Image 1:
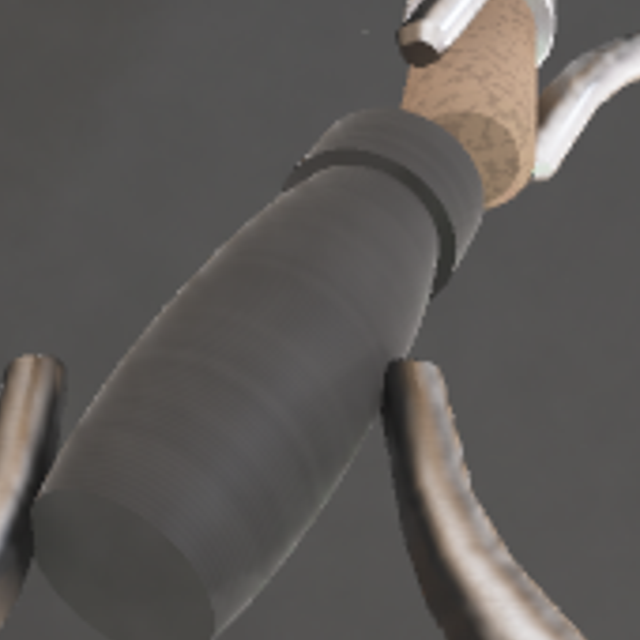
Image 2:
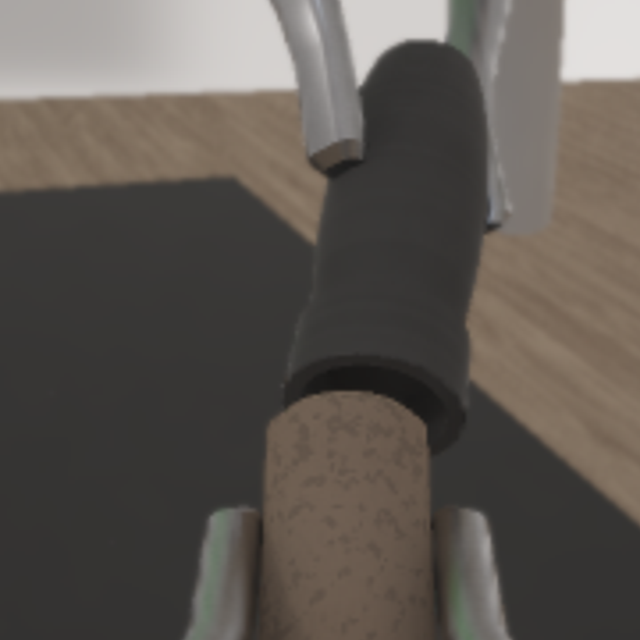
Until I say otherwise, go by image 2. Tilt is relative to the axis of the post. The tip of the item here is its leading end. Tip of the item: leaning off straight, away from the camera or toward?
Toward

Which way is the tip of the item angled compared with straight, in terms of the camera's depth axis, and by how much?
Toward the camera, 11°

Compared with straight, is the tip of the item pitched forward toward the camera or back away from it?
The tip is pitched forward toward the camera.

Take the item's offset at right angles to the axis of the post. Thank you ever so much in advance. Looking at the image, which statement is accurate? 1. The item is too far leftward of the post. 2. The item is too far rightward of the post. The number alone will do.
2

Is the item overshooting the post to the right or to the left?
right

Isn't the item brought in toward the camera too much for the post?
No

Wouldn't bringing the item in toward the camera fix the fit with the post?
Yes

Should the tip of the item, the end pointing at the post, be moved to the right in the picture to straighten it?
Yes
